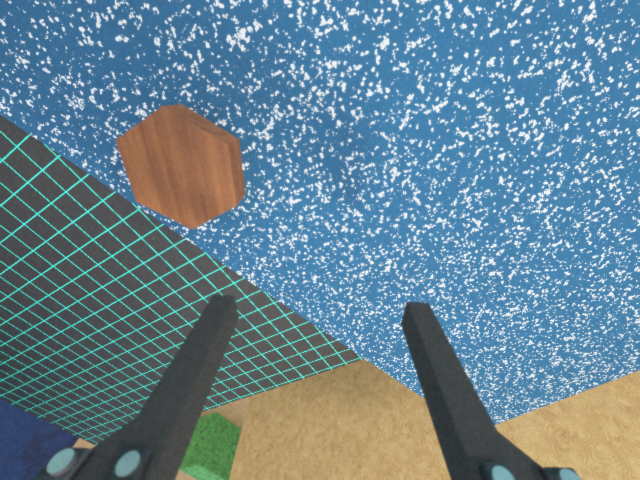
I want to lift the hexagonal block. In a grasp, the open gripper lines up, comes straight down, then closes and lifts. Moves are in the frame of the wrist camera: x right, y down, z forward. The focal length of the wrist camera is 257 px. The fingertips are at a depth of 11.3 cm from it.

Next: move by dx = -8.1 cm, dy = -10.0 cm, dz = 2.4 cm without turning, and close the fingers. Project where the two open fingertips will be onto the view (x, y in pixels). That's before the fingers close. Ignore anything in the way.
(99, 107) and (235, 111)

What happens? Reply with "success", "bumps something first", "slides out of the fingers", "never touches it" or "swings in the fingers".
slides out of the fingers

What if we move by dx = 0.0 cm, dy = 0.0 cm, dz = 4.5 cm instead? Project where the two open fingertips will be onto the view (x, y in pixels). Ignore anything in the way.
(260, 288) and (379, 292)

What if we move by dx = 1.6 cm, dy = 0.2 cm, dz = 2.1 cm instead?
(280, 300) and (421, 305)

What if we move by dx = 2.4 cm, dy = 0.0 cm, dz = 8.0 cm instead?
(303, 279) and (400, 283)

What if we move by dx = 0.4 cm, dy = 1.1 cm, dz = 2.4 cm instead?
(259, 315) and (395, 320)

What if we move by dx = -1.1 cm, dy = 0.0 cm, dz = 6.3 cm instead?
(251, 283) and (357, 287)

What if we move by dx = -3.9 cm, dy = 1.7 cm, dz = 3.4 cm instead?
(187, 322) and (315, 327)

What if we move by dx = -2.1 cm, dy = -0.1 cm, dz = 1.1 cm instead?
(200, 299) and (352, 304)
